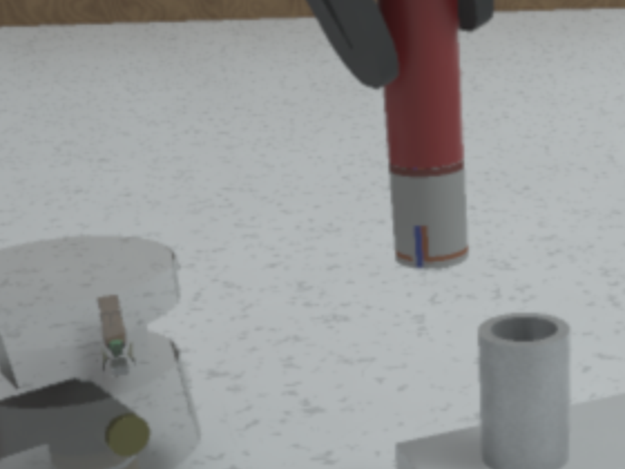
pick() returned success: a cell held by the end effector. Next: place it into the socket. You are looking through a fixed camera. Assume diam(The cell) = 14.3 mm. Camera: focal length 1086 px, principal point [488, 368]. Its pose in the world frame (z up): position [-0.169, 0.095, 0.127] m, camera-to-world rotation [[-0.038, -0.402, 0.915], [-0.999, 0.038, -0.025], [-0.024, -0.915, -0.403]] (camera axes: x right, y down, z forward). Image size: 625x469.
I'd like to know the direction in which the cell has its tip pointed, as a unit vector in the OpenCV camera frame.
[0.03, 0.91, 0.41]
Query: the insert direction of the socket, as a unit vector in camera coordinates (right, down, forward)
[0.02, 0.92, 0.40]
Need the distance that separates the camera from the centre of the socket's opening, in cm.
24.1 cm
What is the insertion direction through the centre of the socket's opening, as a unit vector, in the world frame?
[0.00, 0.00, -1.00]
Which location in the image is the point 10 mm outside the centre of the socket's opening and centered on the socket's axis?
[523, 286]
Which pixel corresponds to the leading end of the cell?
[432, 258]
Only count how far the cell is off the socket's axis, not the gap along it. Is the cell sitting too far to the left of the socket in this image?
Yes
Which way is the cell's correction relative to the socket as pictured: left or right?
Right
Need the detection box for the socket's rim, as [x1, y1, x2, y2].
[490, 316, 557, 341]
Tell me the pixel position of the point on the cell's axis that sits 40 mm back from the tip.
[419, 46]
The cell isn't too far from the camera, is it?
No, it isn't.
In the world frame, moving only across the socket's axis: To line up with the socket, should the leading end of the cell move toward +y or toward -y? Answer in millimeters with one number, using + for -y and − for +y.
+19.1
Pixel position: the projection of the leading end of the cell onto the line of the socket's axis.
[522, 225]
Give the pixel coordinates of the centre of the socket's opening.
[524, 328]
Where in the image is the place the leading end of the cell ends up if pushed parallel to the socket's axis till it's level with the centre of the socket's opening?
[437, 370]
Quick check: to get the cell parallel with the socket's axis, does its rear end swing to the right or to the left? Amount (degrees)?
Right, 1°
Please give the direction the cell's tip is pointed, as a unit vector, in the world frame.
[0.00, -0.01, -1.00]
